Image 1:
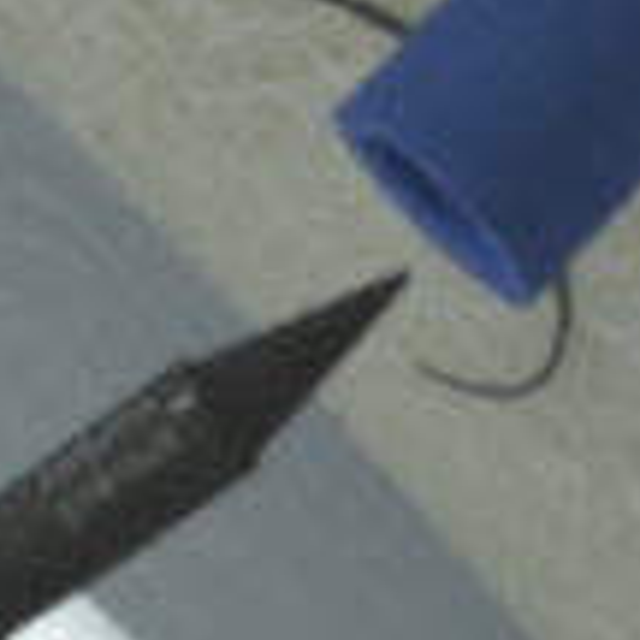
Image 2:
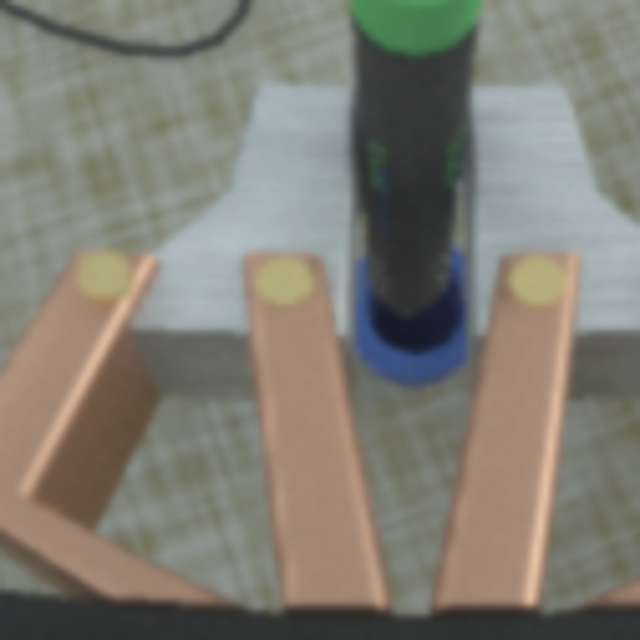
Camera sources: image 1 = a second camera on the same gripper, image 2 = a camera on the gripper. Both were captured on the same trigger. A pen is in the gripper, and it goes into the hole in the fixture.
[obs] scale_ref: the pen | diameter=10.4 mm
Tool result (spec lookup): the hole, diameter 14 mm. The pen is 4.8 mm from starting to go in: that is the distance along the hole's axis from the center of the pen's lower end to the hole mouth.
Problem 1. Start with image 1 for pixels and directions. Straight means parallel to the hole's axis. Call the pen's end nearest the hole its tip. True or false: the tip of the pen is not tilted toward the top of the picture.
True
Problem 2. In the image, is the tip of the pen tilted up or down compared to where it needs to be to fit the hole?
down
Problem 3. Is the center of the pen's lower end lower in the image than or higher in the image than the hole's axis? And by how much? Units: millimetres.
lower, 2.2 mm
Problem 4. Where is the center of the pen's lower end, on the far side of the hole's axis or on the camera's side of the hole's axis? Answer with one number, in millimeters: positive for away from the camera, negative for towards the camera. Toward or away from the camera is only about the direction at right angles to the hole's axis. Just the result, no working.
-0.5
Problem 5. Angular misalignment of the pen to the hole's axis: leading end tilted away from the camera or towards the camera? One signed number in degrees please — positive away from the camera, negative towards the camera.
-8
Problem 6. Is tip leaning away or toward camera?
toward
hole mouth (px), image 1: (431, 208)
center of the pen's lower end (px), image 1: (409, 273)
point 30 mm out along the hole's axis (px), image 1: (150, 488)
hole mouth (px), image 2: (415, 305)
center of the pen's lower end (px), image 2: (405, 314)
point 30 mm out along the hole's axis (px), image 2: (415, 275)
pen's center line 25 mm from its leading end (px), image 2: (408, 249)
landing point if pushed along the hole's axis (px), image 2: (406, 318)
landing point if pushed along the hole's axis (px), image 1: (452, 228)
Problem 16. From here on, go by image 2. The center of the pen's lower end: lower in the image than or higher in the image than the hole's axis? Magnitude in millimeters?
lower, 1.8 mm
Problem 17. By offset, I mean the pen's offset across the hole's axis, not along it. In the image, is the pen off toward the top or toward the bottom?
Bottom
